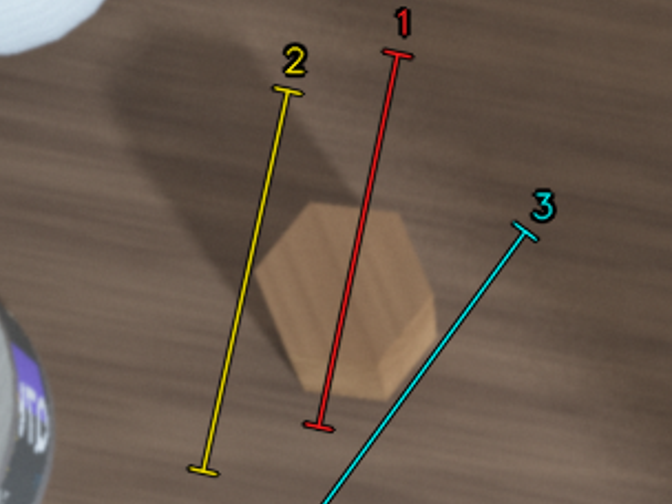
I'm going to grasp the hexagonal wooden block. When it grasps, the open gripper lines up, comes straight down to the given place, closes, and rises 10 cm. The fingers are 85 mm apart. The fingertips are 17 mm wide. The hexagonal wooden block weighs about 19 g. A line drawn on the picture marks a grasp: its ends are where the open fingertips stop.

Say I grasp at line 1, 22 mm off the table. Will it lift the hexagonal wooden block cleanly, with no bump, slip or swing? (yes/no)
yes
